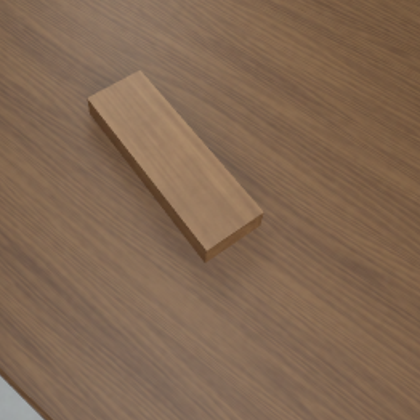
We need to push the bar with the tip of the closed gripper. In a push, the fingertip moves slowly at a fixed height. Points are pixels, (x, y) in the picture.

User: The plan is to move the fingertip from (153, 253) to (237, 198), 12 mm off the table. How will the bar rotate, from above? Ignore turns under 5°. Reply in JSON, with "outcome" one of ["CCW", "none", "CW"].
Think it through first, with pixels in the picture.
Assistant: In the picture, it goes mostly right.
The center of mass is at (170, 159).
The push's line passes below the center of mass.
Pushing right, below the center of mass, turns it counterclockwise.
Answer: {"outcome": "CCW"}
